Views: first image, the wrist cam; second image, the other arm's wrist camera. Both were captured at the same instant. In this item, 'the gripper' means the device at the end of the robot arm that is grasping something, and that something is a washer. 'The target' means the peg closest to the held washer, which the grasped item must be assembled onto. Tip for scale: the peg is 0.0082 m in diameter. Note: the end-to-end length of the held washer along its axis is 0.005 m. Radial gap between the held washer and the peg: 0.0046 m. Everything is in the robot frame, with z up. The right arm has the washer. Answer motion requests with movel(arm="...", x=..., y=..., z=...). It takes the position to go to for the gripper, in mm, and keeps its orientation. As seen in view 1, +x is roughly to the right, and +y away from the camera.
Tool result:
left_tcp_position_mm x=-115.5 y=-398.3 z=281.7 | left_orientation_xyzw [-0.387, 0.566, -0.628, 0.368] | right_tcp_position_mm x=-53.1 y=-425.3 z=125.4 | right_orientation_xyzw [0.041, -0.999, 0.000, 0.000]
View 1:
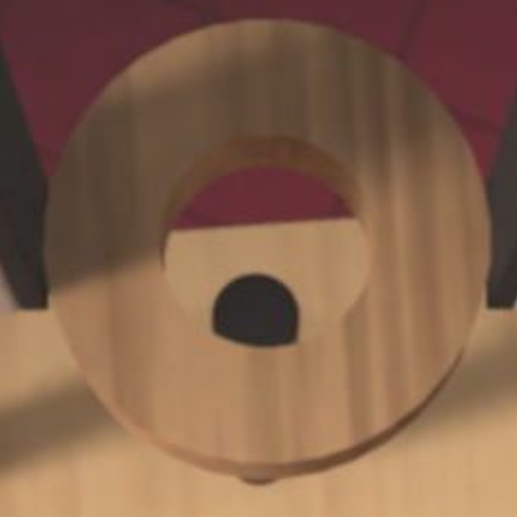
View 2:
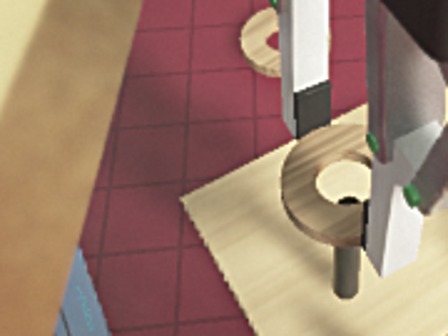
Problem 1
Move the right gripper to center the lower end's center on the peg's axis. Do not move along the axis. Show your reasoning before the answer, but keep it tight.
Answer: Now at x=-53.1 y=-425.3 z=125.4
Move by x=-1.0 y=-0.6 z=0.0
x: -53.1 - 1.0 = -54.1
y: -425.3 - 0.6 = -425.9
z: 125.4 + 0.0 = 125.4
=> movel(arm="right", x=-54.1, y=-425.9, z=125.4)
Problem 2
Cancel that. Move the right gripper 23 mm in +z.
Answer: movel(arm="right", x=-53.1, y=-425.3, z=148.4)
